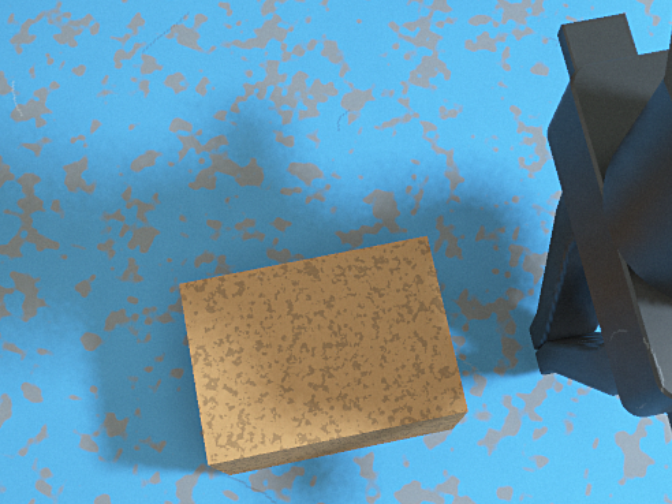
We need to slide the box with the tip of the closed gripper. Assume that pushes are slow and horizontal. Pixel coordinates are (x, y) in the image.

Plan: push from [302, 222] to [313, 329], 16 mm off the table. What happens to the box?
It slides along with almost no turn.
